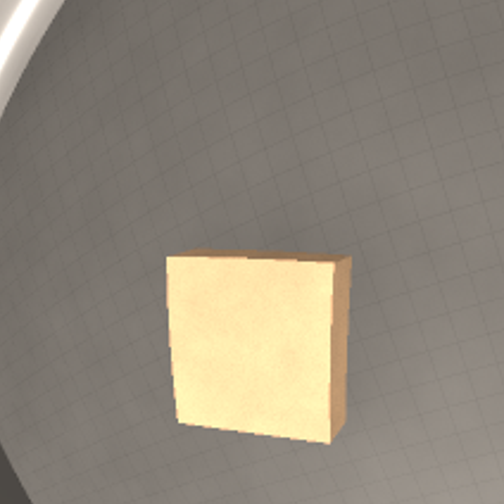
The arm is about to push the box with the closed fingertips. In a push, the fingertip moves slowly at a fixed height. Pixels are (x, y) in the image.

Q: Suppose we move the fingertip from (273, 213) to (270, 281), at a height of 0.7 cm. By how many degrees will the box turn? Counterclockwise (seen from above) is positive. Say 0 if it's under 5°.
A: 0
